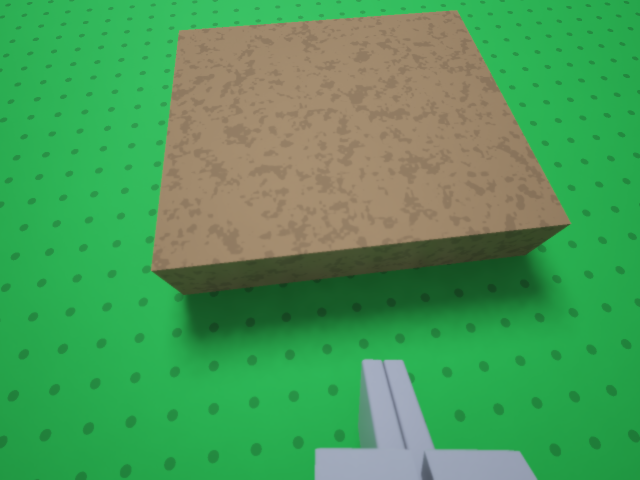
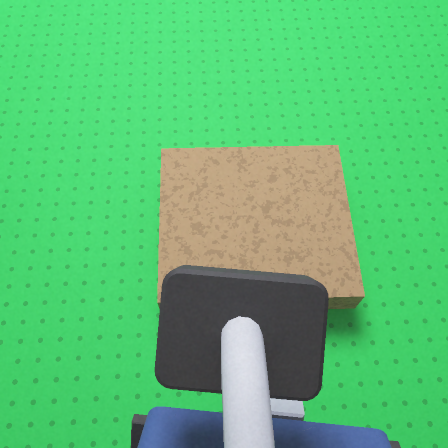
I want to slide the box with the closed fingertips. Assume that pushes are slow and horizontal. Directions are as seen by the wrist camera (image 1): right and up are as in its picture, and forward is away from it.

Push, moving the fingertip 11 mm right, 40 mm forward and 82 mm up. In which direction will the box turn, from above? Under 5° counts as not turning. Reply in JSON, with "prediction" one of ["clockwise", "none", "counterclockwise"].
{"prediction": "counterclockwise"}
